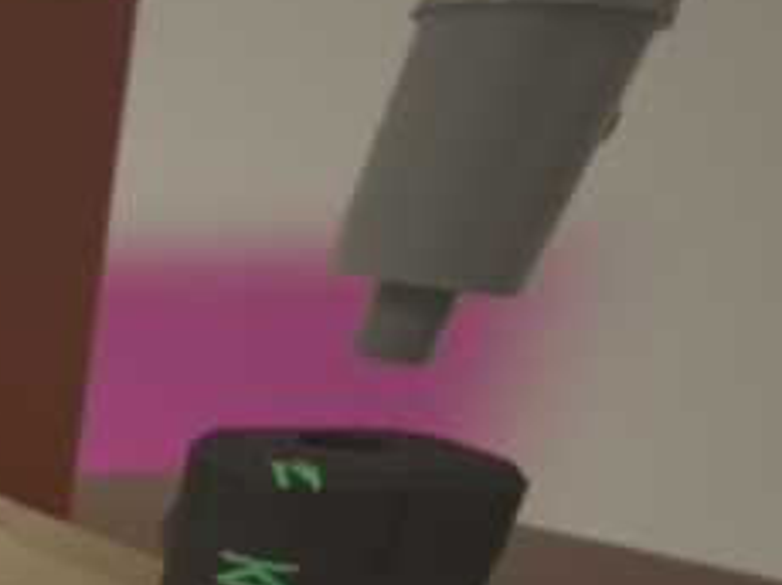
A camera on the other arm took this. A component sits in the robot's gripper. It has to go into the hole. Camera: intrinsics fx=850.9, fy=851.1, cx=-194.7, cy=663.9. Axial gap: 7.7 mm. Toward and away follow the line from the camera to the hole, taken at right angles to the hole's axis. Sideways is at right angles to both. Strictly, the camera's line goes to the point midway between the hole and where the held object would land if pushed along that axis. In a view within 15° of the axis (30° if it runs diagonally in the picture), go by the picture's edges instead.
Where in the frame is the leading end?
(385, 356)
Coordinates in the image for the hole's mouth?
(343, 441)
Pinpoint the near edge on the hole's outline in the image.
(340, 449)
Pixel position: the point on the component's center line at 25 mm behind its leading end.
(503, 89)
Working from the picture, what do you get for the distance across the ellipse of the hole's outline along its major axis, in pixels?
95 px
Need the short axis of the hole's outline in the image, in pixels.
16 px
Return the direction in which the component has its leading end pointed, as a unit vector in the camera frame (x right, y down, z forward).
[-0.10, 0.84, 0.53]
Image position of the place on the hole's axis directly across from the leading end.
(364, 366)
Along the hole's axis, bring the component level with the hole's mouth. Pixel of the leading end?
(364, 426)
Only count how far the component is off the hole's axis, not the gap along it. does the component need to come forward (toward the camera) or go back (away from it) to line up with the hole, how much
forward, 10 mm
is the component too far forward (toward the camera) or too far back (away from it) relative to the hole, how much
too far back, 10 mm
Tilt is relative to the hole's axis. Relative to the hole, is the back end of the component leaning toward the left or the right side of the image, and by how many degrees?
Toward the right side, 7 degrees
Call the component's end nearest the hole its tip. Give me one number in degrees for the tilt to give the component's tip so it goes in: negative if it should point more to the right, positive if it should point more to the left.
-7°
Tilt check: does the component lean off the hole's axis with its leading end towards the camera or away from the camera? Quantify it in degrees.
away, 1°
